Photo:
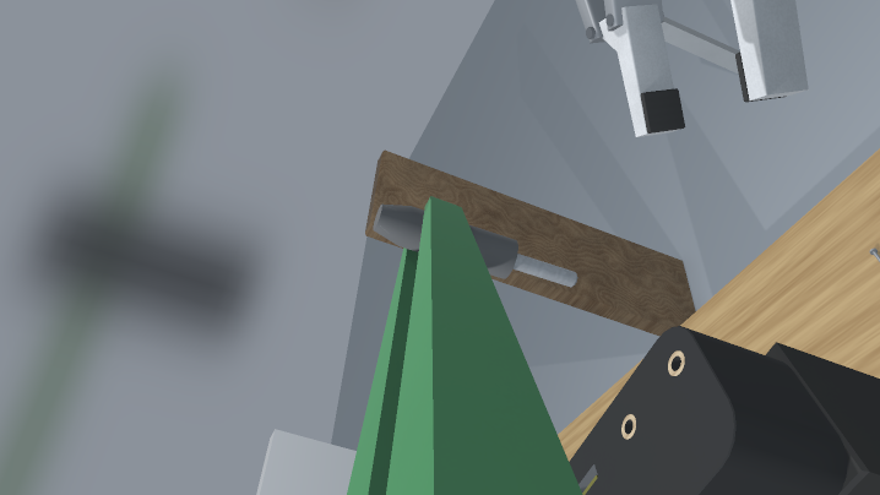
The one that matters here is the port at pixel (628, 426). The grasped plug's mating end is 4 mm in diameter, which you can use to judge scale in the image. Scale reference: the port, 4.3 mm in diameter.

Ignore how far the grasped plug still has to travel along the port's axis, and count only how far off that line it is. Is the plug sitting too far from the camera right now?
No
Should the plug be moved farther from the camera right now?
Yes
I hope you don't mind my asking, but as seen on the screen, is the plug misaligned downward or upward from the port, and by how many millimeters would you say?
Upward, 32.8 mm
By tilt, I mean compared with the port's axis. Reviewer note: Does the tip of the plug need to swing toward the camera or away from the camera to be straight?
The tip needs to swing 2° away from the camera.
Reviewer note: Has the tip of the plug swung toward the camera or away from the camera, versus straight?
The tip has swung 2° toward the camera.
